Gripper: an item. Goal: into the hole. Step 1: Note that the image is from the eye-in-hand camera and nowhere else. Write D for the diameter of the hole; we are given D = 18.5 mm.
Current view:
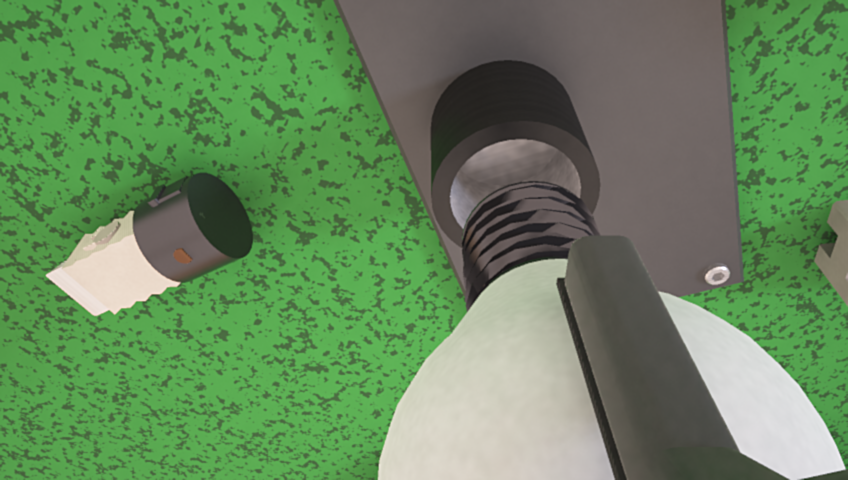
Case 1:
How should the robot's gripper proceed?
Tilt the item's back end 5° away from the viewer, pivoting on its leading end. Move the item 0.0022 m away from the viewer. Then guide it straight in.
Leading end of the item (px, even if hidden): [526, 236]
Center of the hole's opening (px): [515, 196]
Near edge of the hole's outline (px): [504, 141]
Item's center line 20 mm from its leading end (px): [555, 346]
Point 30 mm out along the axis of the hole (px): [545, 357]
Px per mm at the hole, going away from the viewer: 5.7
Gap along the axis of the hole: 0.0122 m
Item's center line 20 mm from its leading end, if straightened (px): [550, 359]
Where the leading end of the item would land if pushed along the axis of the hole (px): [515, 183]
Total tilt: 5°
